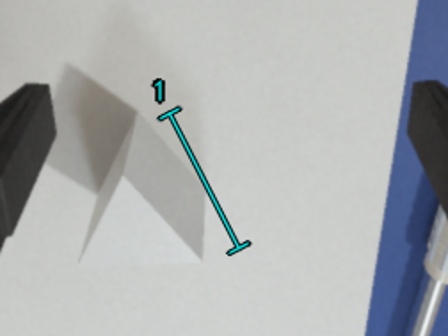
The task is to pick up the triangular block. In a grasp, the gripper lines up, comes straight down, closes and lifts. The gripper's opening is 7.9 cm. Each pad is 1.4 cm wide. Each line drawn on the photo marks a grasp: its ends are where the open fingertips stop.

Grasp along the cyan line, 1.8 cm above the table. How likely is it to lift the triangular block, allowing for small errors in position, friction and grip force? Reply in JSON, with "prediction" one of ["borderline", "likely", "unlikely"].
{"prediction": "unlikely"}
